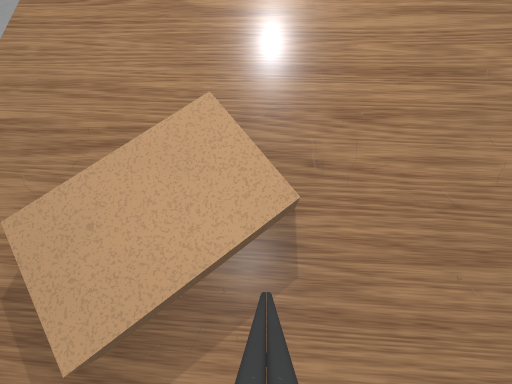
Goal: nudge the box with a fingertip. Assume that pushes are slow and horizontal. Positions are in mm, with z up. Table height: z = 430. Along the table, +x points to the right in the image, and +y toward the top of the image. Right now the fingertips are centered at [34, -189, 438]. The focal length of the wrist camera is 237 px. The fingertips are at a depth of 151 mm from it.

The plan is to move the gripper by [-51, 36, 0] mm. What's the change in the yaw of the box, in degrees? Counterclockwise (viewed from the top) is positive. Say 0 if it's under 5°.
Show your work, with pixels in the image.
The push goes from [266, 294] to [192, 237].
In the image, it goes mostly left.
The center of mass is at [158, 214]. Projected to the push's height, it's at [162, 216].
The push's line passes through the center of mass.
Pushing left, through the center of mass, slides it with almost no turn.
Answer: 0
